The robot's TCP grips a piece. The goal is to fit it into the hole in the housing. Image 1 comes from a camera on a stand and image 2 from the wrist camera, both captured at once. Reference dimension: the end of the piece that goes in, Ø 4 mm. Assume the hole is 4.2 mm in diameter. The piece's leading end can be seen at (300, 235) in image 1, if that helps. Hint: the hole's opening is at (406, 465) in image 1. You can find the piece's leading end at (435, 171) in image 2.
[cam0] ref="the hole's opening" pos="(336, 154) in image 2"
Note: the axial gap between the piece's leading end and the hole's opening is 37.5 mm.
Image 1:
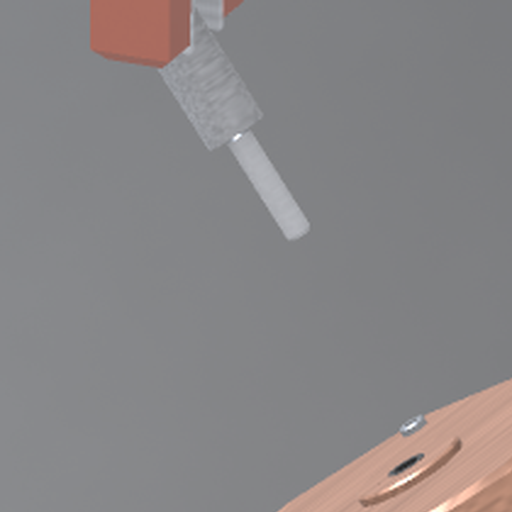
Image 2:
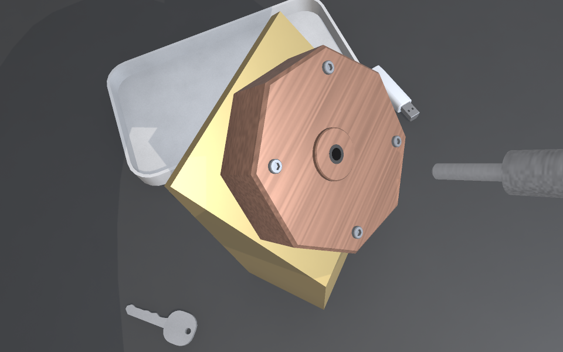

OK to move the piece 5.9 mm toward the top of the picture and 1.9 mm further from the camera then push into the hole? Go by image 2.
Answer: Yes. It's already straight, so go ahead.
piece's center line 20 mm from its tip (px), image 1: (229, 121)
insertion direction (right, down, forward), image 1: [0.53, 0.81, 0.25]
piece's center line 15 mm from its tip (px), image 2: (496, 172)
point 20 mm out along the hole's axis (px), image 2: (384, 151)
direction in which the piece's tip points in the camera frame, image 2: [-0.61, -0.02, 0.79]
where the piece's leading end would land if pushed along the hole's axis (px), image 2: (332, 172)
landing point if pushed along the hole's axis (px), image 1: (427, 445)
